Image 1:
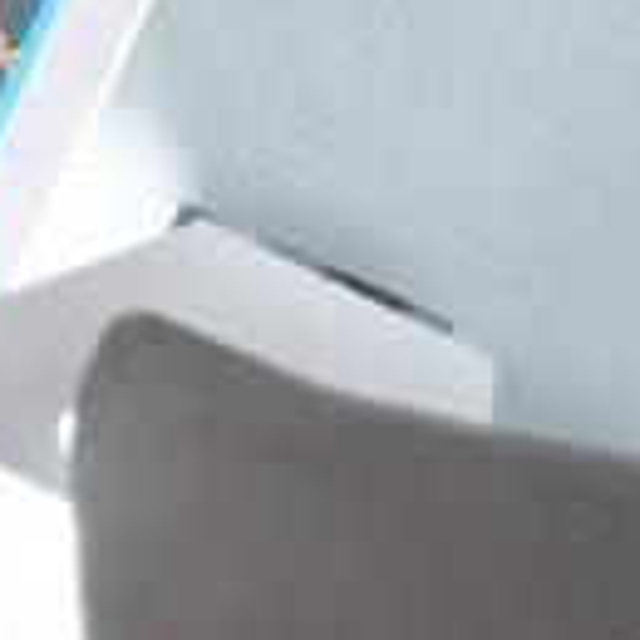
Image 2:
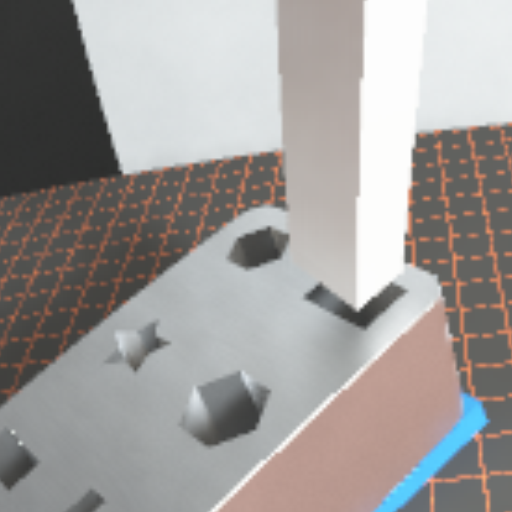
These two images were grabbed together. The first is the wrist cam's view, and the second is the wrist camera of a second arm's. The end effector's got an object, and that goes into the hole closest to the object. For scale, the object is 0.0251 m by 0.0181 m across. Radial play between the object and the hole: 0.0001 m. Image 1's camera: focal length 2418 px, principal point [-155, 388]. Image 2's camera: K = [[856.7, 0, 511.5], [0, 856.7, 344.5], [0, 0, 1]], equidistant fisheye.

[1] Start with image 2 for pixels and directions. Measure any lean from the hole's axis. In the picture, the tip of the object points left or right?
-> left

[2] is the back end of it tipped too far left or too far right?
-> right

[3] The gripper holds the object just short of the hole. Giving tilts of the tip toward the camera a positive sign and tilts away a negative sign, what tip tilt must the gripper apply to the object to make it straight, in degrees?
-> +14°

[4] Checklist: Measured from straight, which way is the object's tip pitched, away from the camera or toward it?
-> The tip is pitched 14° away from the camera.
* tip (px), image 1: [295, 390]
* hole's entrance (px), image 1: [271, 361]
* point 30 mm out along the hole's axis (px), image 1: [347, 455]
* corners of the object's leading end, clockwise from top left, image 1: [203, 219], [495, 359], [389, 562], [105, 421]
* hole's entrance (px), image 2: [354, 293]
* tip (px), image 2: [346, 265]
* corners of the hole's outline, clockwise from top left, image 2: [301, 297], [345, 261], [408, 289], [364, 329]
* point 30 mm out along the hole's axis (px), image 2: [330, 208]
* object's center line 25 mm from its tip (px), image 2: [346, 203]
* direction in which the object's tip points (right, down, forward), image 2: [-0.15, 0.56, 0.81]
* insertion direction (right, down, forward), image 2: [0.09, 0.70, 0.71]
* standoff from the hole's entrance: 10 mm
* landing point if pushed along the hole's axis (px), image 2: [354, 293]
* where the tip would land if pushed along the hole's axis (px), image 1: [272, 361]

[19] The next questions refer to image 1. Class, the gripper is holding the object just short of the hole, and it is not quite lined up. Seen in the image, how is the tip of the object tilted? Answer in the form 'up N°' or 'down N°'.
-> down 7°
